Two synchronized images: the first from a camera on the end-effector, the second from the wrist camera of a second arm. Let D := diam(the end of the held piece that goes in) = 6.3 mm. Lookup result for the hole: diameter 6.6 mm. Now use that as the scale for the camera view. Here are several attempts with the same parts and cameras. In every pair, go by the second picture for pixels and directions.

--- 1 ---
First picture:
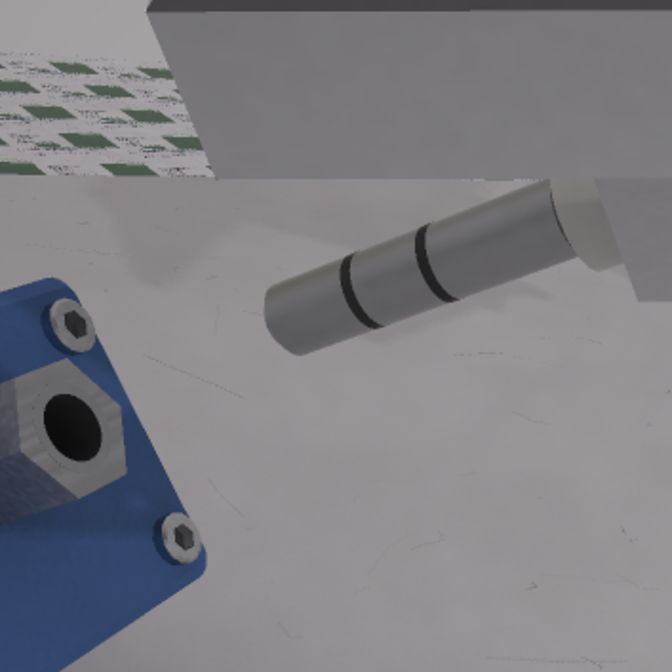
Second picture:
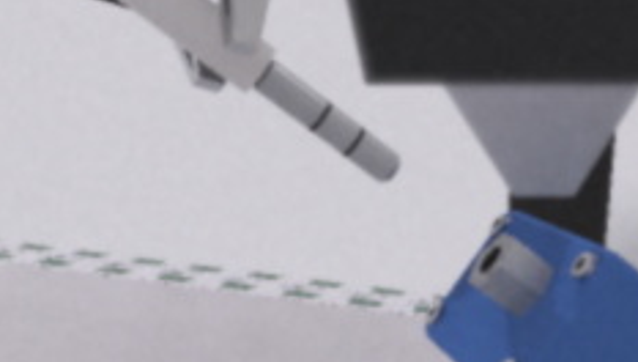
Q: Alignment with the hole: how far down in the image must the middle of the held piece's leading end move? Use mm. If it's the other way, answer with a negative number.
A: +2.3

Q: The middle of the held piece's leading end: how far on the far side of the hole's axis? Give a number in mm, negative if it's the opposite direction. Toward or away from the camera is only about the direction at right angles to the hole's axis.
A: -0.8

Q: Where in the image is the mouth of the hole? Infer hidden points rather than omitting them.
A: [490, 259]

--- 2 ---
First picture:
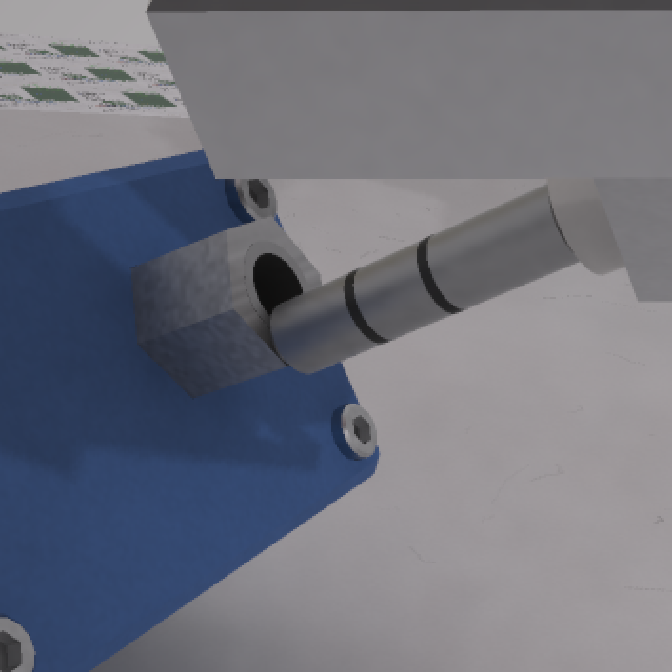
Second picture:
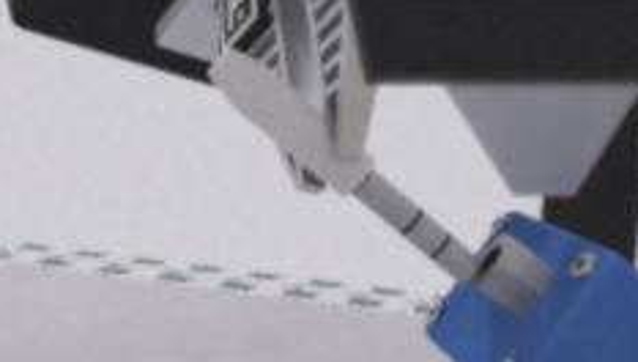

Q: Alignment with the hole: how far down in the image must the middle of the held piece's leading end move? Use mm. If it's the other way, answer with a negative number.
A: -4.3

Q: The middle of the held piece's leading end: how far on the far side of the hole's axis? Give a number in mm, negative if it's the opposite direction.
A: +2.0

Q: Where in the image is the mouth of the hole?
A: [490, 259]

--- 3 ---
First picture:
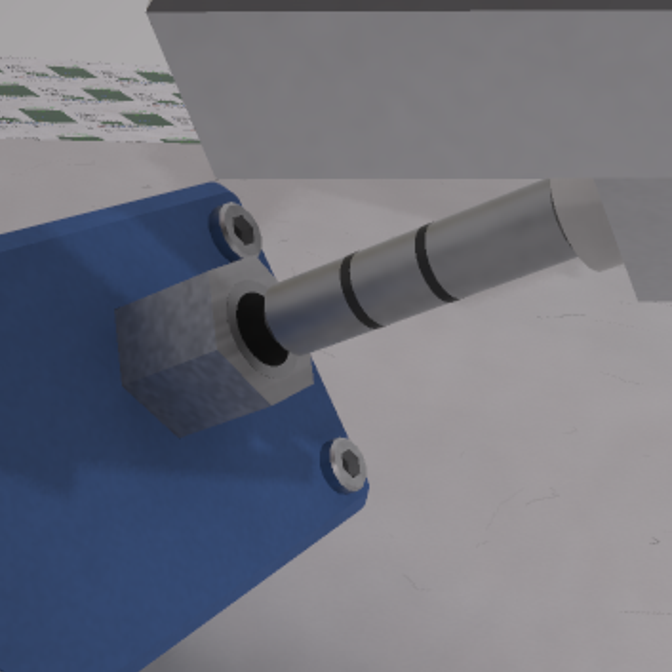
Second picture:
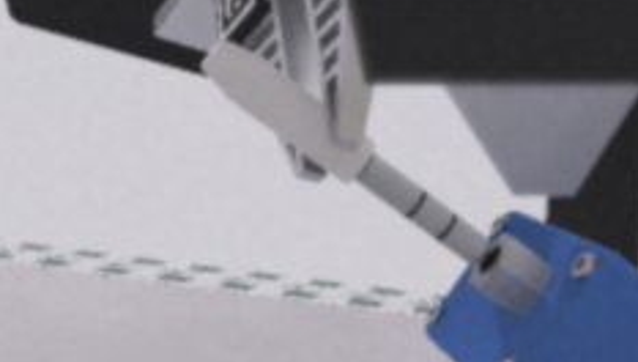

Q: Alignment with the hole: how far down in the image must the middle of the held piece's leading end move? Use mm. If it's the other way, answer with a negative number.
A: 0.0

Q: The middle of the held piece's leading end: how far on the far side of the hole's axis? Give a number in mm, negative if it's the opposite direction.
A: 0.0

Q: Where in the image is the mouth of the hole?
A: [490, 259]

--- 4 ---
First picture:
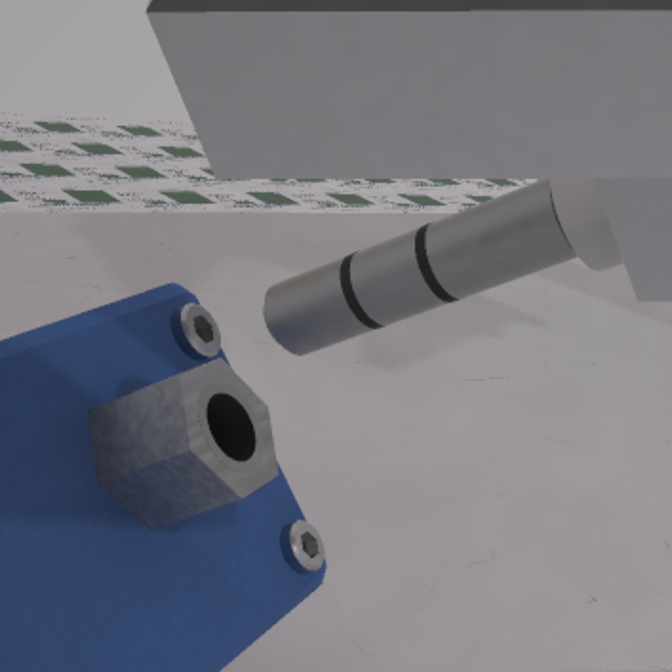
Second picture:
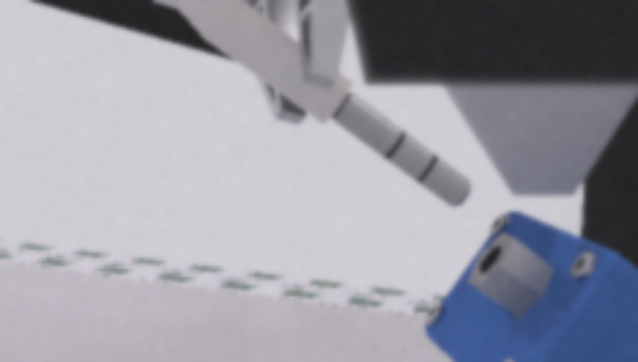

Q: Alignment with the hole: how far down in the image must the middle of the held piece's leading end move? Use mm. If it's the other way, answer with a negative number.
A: +6.8

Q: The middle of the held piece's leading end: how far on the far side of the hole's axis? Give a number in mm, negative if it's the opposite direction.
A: +2.7

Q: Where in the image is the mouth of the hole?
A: [490, 259]
